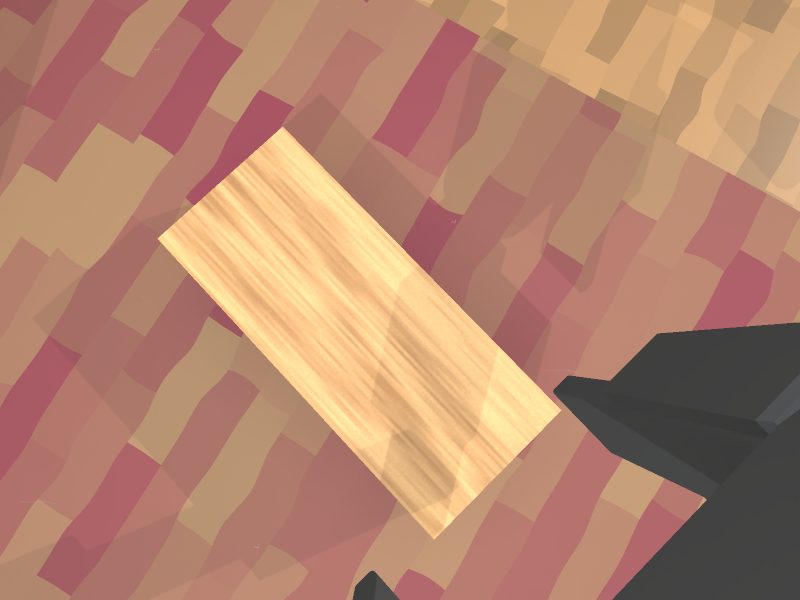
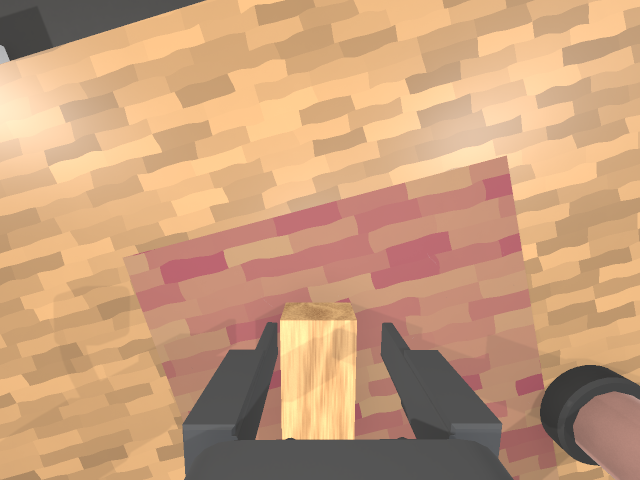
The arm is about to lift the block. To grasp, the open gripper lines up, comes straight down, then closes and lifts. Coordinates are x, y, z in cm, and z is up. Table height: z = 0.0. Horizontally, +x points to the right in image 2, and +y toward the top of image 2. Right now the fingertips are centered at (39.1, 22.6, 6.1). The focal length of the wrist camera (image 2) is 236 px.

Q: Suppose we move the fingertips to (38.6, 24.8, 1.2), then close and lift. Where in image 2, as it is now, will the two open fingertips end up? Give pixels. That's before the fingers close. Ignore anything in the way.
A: (280, 285) and (360, 285)

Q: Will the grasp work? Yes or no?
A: No

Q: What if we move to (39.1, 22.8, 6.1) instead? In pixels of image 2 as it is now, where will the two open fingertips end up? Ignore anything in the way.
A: (277, 337) and (381, 337)

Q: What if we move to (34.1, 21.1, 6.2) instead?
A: (202, 362) and (306, 362)
